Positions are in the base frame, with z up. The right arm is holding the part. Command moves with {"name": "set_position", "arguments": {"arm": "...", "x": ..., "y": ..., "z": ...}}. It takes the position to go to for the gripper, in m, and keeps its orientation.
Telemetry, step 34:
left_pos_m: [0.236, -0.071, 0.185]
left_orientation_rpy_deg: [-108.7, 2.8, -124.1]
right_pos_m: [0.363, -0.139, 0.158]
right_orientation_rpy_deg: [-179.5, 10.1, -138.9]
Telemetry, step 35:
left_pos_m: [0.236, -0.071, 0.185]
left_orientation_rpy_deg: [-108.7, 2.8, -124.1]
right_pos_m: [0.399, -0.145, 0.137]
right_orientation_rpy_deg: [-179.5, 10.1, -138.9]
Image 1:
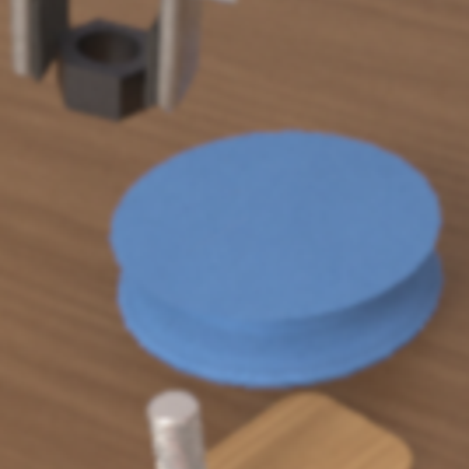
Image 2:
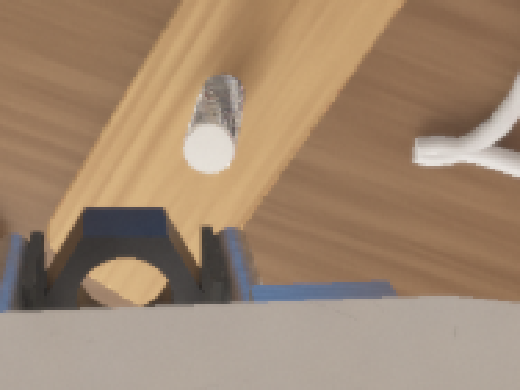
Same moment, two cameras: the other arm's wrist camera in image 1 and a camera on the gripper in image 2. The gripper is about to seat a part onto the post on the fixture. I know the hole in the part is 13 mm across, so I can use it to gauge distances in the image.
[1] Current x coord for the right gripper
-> 0.399 m
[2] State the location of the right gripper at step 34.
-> [0.363, -0.139, 0.158]
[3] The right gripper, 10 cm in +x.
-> {"name": "set_position", "arguments": {"arm": "right", "x": 0.499, "y": -0.145, "z": 0.137}}
